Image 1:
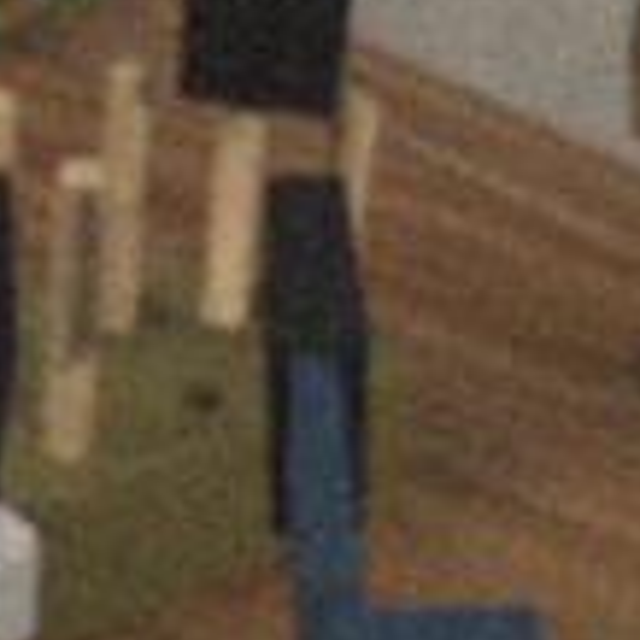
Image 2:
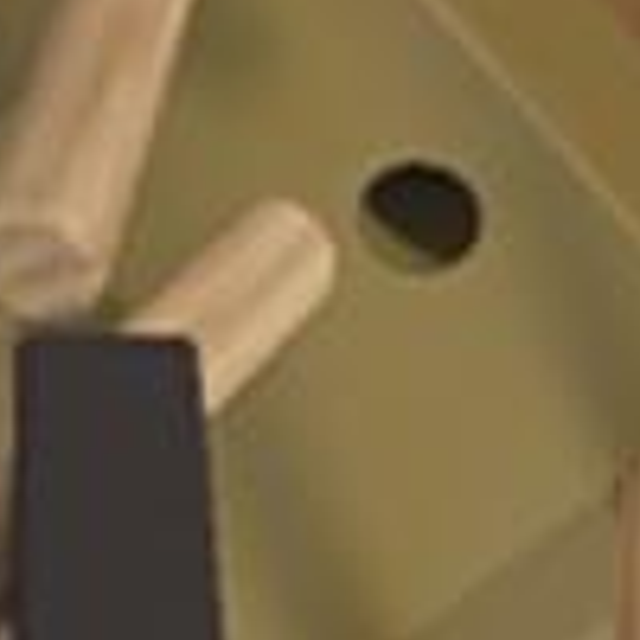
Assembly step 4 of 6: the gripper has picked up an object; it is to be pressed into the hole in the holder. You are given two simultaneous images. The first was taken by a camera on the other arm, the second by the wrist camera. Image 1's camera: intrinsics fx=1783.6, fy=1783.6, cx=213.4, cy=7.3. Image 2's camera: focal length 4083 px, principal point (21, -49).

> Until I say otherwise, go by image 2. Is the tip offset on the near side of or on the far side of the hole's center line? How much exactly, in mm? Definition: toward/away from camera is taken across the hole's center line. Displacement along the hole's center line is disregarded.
near side, 1 mm

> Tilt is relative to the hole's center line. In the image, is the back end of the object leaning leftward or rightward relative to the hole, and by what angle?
Leftward, 18°
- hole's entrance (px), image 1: (202, 395)
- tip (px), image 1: (221, 323)
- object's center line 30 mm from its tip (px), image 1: (244, 117)
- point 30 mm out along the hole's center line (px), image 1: (220, 209)
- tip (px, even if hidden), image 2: (284, 249)
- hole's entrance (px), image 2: (419, 218)
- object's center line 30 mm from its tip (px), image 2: (33, 500)
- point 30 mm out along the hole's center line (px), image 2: (377, 487)
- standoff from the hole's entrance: 8 mm
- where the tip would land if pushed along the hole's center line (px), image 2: (298, 186)
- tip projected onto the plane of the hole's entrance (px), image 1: (216, 369)

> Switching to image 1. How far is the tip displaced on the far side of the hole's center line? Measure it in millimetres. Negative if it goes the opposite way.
+7
